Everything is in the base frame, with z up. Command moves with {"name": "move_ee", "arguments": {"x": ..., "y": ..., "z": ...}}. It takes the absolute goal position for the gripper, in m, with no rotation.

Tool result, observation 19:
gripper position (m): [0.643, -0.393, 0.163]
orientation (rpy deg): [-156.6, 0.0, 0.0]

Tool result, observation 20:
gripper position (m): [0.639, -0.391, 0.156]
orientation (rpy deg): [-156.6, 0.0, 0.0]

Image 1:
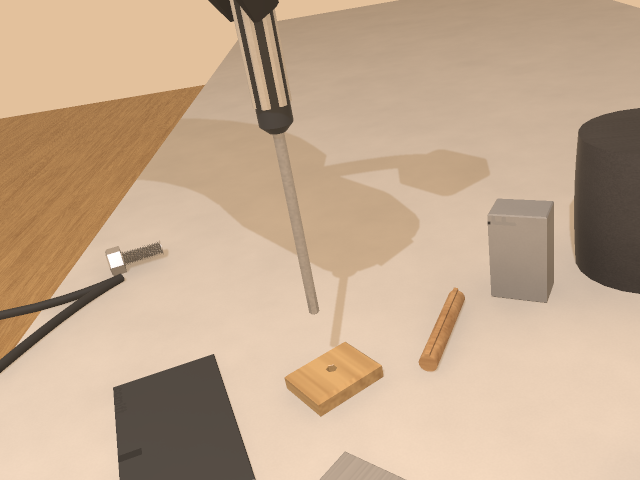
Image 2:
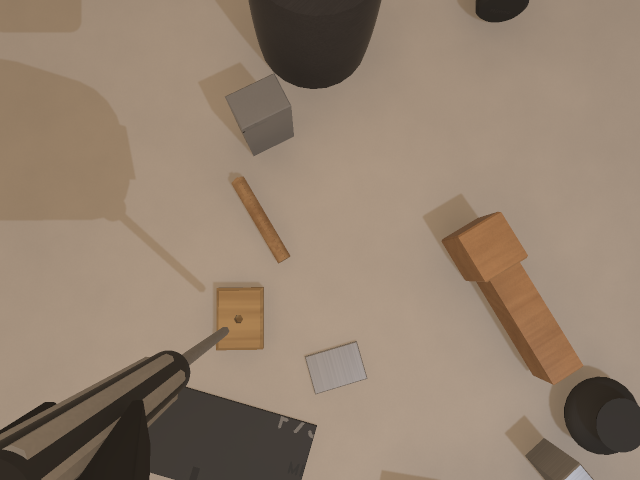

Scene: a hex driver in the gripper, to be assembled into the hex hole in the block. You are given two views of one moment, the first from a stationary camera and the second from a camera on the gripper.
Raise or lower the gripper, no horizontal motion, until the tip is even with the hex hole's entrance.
{"name": "move_ee", "arguments": {"x": 0.639, "y": -0.391, "z": 0.126}}

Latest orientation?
[-156.6, 0.0, 0.0]
